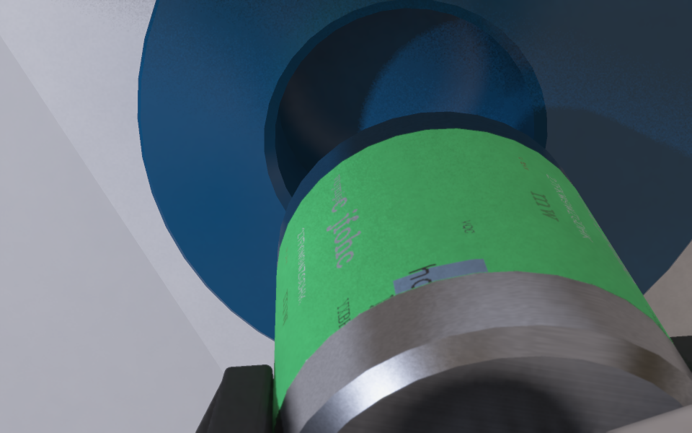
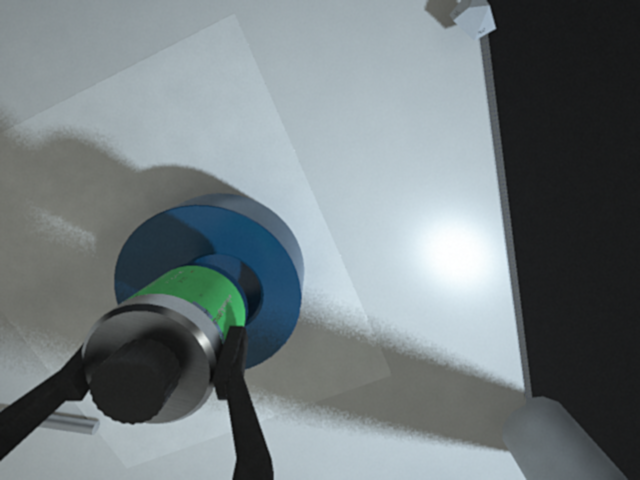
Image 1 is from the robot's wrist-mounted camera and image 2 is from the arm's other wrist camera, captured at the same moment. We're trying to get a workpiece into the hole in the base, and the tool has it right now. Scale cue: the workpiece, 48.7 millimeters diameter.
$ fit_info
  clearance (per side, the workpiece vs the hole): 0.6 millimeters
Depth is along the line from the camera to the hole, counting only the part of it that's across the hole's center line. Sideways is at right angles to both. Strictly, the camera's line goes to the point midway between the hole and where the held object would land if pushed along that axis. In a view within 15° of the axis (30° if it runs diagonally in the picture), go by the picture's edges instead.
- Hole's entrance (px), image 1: (406, 143)
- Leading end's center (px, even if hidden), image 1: (428, 247)
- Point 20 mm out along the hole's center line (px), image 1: (420, 183)
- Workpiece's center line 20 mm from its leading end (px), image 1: (448, 321)
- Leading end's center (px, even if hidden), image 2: (202, 306)
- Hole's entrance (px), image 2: (219, 293)
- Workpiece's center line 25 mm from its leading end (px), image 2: (182, 328)
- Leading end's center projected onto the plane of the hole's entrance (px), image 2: (218, 282)
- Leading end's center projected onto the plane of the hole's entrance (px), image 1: (407, 179)

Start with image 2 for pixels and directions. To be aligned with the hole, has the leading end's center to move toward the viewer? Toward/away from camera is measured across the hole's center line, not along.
No

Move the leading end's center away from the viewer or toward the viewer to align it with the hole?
Away

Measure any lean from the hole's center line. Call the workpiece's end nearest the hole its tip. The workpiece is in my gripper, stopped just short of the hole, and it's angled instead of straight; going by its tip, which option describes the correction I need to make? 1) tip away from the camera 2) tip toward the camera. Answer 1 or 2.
2

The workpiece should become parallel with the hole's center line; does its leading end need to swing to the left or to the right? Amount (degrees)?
3° left

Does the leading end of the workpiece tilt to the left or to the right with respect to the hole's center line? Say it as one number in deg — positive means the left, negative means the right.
-3
